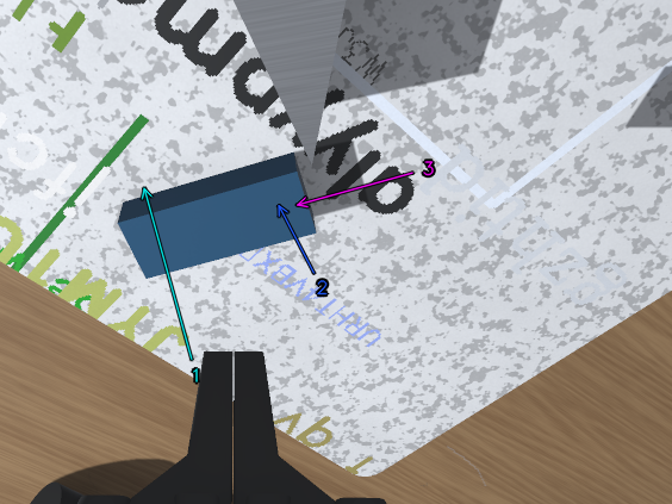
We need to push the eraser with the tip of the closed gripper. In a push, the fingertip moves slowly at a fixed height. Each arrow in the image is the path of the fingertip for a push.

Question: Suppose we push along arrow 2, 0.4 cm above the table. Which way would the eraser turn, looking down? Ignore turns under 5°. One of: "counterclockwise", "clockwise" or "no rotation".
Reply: counterclockwise

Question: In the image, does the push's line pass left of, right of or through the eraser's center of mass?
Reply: Right of it

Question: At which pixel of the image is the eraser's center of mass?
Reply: [217, 217]

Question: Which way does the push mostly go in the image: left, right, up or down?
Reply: up

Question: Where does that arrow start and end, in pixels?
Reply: From [314, 273] to [278, 205]
